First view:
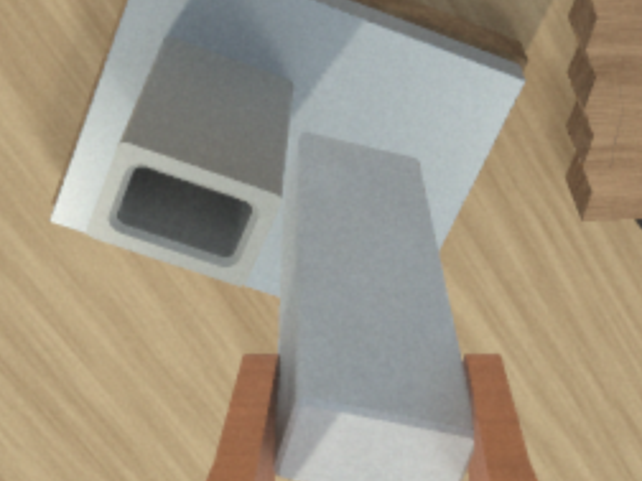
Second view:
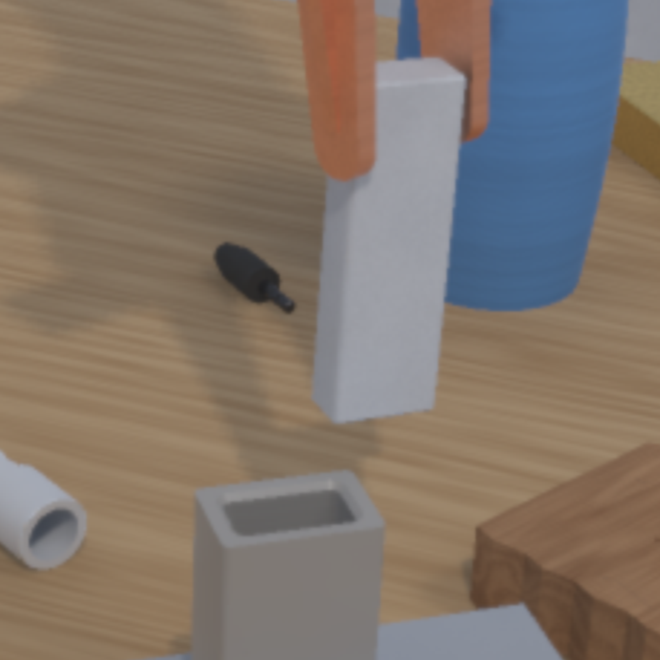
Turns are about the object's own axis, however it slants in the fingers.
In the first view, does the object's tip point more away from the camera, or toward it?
away
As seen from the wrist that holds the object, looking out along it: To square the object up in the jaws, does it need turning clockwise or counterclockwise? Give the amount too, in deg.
counterclockwise, 16.6°
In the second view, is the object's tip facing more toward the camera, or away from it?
away
